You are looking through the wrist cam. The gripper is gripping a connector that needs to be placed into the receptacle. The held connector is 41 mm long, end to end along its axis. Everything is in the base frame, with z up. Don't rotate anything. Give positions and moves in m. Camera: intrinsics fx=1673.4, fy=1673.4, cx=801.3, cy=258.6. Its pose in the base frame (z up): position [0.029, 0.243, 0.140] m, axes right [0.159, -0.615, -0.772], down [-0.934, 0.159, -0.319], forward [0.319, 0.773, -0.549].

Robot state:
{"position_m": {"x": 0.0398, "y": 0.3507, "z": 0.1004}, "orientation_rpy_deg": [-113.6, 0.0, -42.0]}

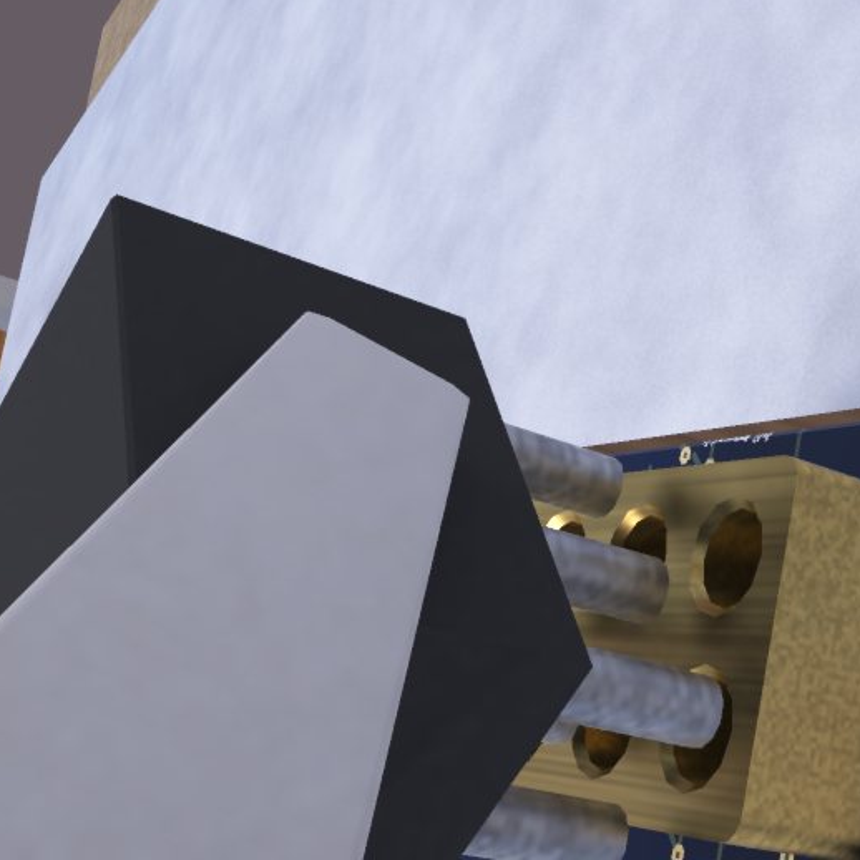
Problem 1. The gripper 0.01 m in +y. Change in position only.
{"x": 0.0000, "y": 0.0100, "z": 0.0000}
